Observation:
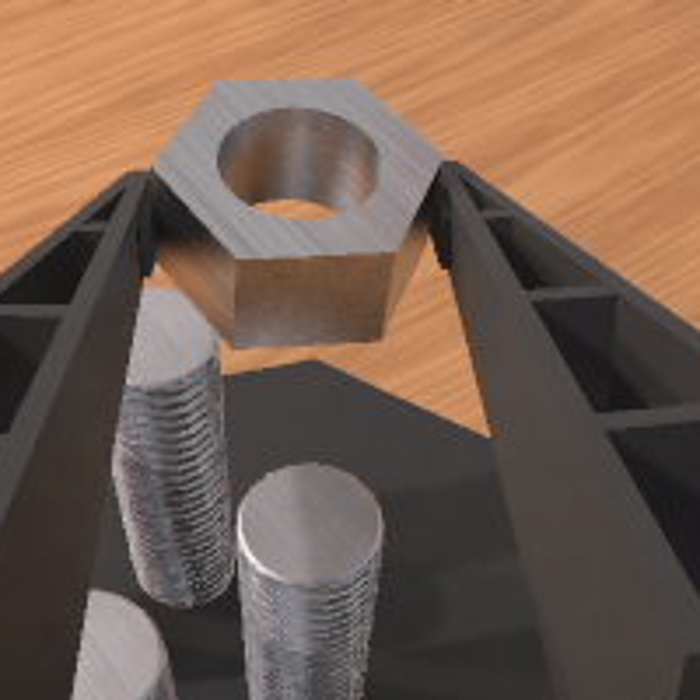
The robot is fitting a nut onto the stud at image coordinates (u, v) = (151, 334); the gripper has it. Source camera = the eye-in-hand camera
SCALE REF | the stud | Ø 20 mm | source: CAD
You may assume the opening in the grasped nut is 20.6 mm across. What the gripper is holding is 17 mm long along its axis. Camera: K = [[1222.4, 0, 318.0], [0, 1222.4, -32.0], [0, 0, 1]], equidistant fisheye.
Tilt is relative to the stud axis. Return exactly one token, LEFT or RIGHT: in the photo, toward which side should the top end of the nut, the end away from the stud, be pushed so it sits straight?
LEFT
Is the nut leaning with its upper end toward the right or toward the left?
Its upper end is leaning toward the right.
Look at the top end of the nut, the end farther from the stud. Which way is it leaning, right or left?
Right
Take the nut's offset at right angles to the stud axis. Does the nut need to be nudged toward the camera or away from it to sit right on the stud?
Away from it
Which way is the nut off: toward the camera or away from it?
Toward the camera, 5.3 mm.
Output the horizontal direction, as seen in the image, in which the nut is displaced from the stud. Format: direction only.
right
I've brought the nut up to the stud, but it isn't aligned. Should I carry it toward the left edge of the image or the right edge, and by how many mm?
The left edge, 20.4 mm
